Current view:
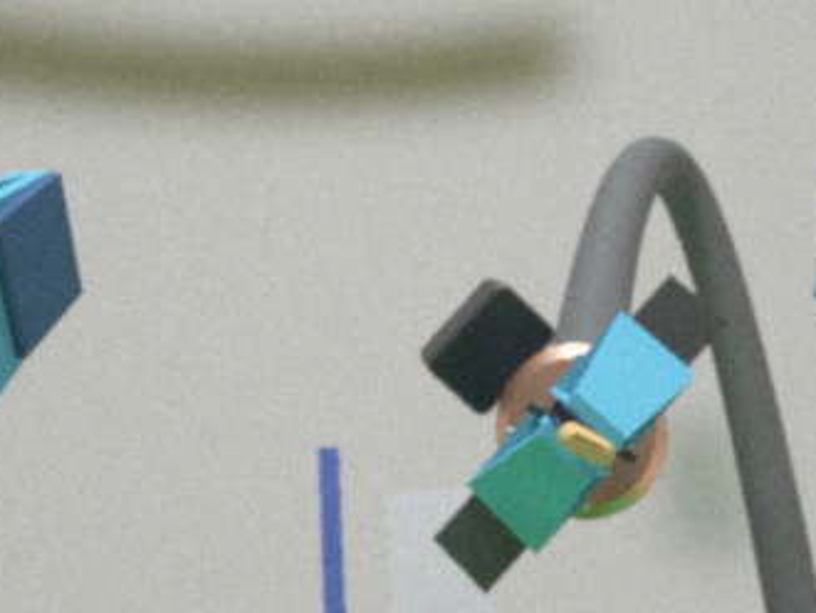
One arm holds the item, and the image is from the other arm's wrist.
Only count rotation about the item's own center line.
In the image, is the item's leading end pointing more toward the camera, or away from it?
Toward
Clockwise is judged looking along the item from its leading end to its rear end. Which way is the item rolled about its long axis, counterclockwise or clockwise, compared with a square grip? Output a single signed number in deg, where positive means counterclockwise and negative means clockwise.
16.5
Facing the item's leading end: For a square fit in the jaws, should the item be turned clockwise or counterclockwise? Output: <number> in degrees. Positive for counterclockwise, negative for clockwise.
-16.5
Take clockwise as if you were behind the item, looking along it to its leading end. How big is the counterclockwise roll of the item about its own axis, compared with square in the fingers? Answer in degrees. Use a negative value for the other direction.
-16.5
